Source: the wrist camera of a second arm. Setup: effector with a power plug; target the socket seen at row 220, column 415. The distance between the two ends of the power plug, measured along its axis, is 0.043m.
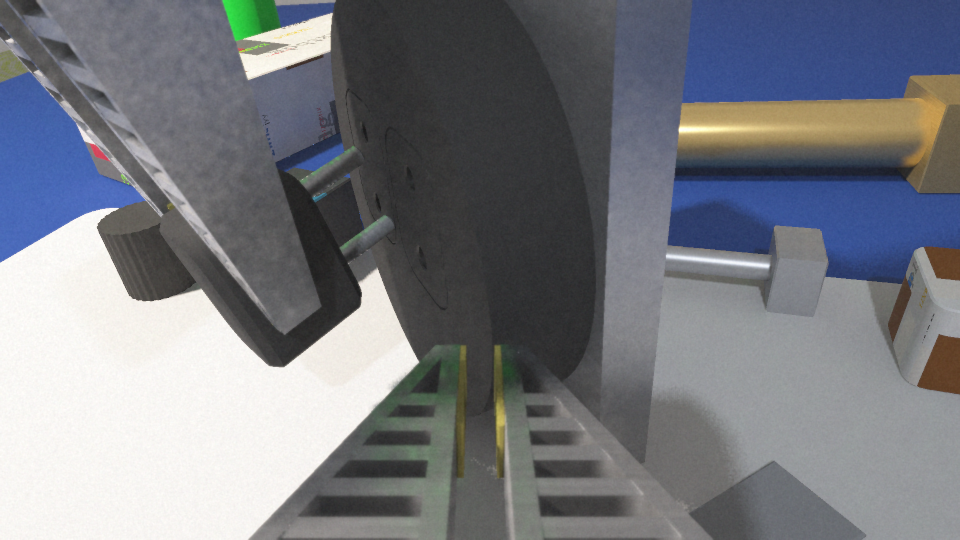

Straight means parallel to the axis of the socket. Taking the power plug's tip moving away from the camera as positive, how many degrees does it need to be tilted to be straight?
-10°
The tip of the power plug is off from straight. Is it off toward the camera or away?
away
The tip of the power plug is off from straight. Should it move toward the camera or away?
toward
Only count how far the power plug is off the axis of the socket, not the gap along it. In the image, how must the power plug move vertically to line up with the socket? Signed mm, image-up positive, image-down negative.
-9 mm
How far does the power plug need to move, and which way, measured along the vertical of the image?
9 mm toward the bottom
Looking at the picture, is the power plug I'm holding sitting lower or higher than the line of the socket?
higher
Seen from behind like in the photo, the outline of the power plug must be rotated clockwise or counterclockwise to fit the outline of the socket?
clockwise
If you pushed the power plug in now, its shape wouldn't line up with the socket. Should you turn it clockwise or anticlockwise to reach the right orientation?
Turn it clockwise.
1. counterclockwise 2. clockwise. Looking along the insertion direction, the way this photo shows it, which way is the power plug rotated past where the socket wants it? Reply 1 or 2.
1
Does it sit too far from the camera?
Yes.
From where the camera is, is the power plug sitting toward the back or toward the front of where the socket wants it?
back
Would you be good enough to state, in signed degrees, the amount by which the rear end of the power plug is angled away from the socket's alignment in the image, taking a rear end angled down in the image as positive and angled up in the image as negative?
+19°
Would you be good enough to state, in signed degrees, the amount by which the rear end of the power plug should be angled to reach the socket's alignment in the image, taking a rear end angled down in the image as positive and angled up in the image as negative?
-19°
